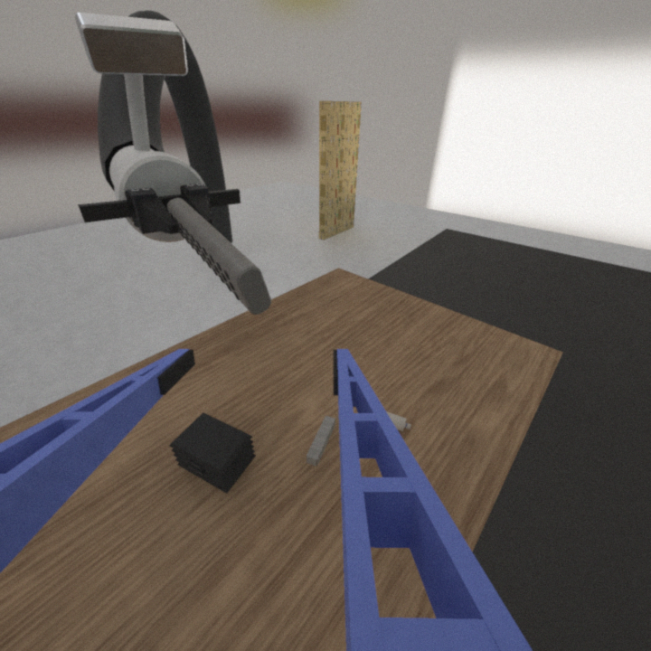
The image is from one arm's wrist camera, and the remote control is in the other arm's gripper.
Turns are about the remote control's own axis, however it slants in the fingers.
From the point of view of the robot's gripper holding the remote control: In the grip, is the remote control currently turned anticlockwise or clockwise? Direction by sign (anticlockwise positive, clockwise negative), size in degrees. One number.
-16
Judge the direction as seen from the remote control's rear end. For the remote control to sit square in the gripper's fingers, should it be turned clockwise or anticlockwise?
anticlockwise
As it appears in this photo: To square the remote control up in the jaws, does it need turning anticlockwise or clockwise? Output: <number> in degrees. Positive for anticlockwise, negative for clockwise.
-16
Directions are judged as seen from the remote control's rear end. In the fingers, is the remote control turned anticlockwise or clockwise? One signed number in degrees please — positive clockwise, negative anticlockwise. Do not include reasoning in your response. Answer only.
16
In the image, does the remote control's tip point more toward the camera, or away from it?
toward
